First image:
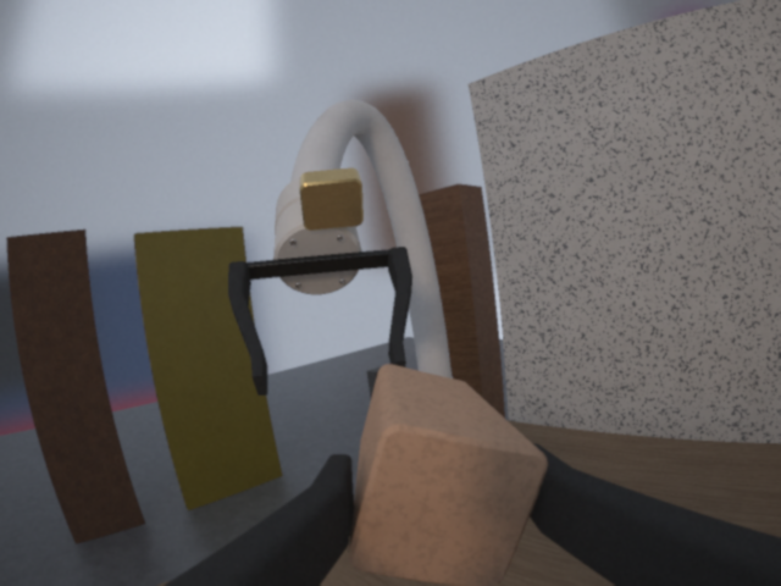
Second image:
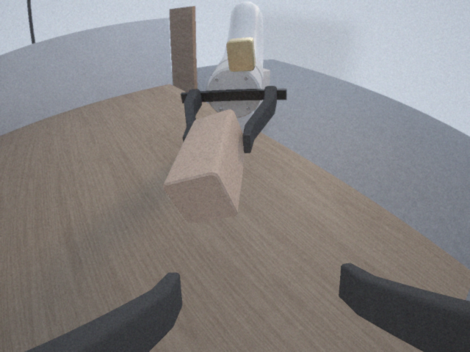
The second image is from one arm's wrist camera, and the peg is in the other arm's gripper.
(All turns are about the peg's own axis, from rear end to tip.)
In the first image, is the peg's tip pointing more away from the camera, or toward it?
away
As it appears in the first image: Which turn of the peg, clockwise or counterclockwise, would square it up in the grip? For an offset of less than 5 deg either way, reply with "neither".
counterclockwise
